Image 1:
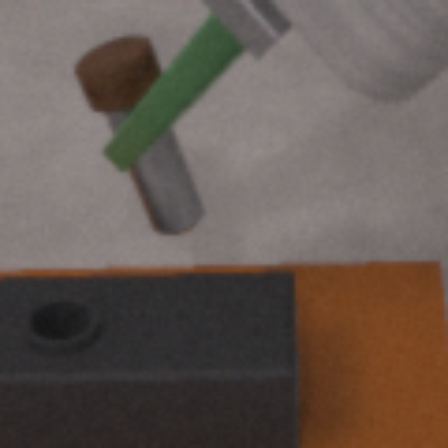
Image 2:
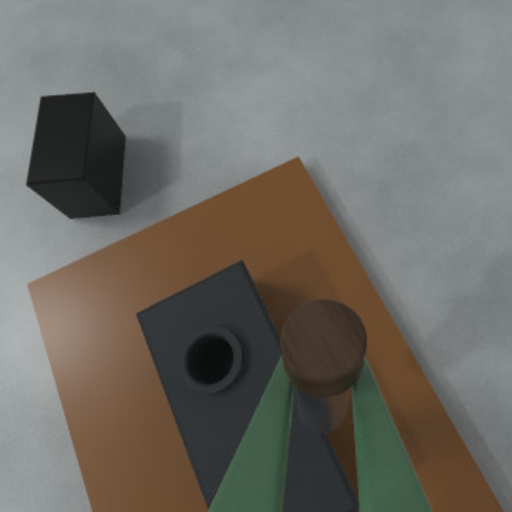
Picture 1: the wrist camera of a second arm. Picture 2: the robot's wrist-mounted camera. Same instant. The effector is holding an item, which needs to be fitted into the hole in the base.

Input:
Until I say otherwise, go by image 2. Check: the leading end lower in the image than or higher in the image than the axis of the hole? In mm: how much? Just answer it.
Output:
lower, 12.1 mm

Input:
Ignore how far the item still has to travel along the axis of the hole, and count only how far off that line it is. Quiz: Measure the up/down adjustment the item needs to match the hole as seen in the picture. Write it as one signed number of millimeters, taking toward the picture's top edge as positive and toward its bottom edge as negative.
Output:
+12.1 mm

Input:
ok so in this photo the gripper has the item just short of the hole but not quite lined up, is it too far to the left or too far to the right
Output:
too far to the right

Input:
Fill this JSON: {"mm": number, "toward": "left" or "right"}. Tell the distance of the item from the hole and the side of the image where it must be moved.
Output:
{"mm": 30.7, "toward": "left"}

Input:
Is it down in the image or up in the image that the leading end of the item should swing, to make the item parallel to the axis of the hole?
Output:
up

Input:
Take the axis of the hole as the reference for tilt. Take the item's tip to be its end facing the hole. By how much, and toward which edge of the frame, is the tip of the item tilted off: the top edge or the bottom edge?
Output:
18° toward the bottom edge
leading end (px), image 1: (180, 222)
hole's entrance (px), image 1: (60, 318)
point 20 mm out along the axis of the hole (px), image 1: (44, 243)
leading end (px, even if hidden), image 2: (322, 408)
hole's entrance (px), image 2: (209, 359)
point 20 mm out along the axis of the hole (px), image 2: (193, 351)
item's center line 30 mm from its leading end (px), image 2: (323, 357)
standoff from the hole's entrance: 8.1 mm
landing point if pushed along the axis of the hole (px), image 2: (322, 408)
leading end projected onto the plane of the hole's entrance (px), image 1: (183, 252)

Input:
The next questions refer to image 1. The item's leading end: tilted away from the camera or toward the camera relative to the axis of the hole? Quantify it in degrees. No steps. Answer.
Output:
toward, 11°

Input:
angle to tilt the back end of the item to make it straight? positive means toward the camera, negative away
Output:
+11°
